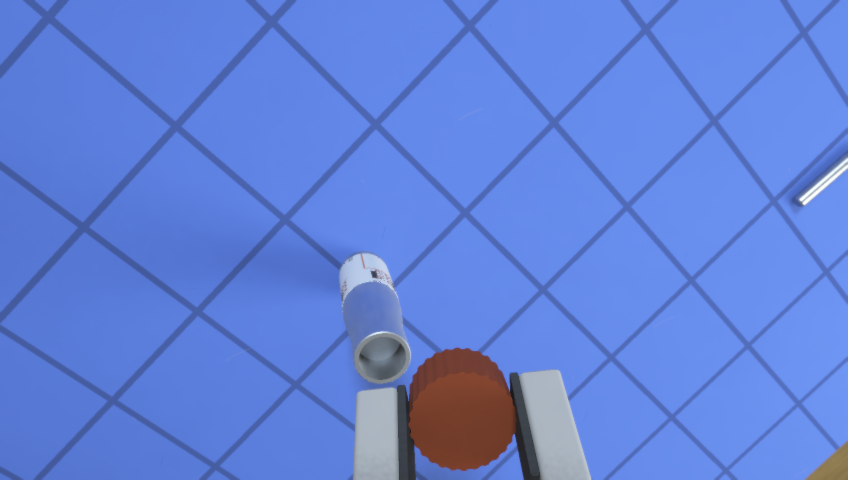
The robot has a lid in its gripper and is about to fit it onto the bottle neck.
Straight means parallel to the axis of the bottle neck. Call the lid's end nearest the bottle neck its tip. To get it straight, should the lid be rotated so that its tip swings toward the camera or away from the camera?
Toward the camera

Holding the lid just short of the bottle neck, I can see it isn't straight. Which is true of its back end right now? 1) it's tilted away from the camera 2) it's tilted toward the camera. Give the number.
2

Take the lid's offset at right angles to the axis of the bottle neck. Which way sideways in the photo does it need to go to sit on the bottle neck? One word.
left

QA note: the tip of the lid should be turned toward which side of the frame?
Left

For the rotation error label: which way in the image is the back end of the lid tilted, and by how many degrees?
Left, 7°

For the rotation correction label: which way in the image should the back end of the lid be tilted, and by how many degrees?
Right, 7°

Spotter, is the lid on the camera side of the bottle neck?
Yes

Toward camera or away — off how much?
2 mm toward the camera.

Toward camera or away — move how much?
2 mm away from the camera.
